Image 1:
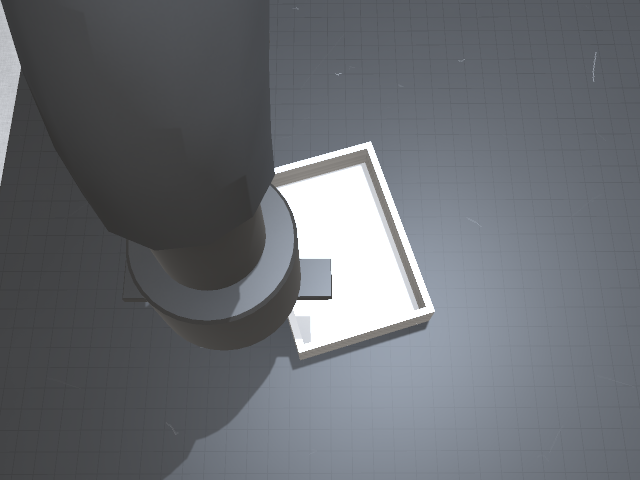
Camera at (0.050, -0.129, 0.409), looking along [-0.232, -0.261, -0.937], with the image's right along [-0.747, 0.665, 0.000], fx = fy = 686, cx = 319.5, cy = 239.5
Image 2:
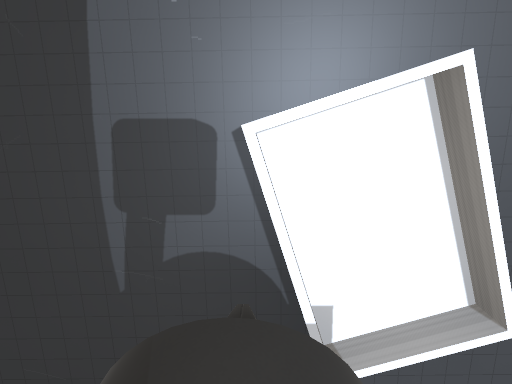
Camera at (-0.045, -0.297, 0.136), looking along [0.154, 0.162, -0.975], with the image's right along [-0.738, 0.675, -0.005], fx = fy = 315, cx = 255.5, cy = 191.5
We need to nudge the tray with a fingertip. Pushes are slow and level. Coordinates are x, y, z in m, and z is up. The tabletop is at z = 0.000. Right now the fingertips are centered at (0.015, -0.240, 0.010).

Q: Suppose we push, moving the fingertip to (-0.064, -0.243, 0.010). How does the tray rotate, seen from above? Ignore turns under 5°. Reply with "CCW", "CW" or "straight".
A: CW

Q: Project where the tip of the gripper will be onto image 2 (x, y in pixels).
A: (379, 187)

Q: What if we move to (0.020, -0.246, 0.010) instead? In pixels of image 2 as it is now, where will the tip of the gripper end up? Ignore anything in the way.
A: (225, 305)

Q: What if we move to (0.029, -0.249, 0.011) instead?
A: (205, 314)

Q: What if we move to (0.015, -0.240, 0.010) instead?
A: (244, 308)

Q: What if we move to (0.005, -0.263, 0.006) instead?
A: (225, 254)

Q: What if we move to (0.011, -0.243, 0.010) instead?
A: (245, 297)
